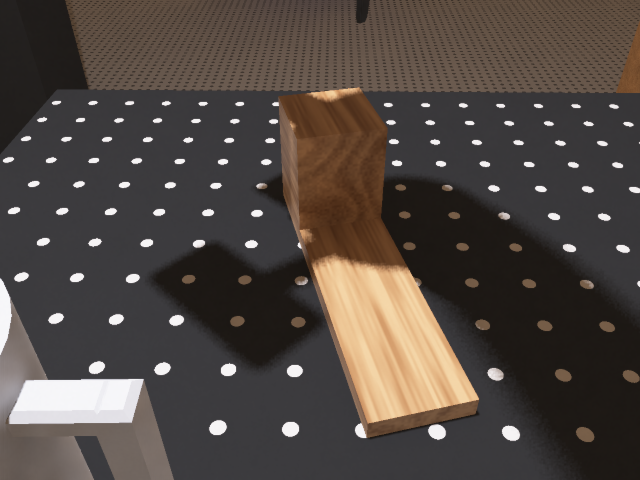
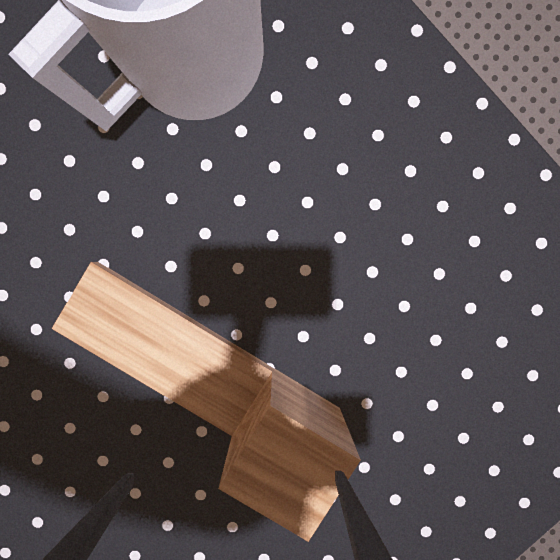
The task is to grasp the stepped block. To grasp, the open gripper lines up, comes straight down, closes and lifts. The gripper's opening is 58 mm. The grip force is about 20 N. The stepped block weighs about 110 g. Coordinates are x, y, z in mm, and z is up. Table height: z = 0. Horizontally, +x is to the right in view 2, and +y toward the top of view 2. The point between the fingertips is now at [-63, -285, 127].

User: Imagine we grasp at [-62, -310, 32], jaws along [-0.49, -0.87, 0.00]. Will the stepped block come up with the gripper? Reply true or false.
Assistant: true
